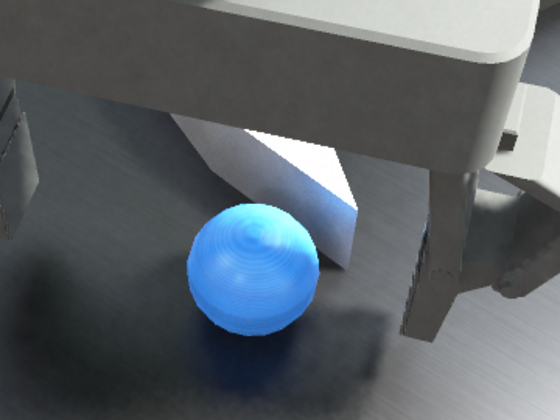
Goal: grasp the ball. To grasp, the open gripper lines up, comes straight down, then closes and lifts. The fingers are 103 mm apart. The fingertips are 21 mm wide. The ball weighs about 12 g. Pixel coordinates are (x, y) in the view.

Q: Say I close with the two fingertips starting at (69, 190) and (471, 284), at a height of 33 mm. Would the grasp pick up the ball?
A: No.
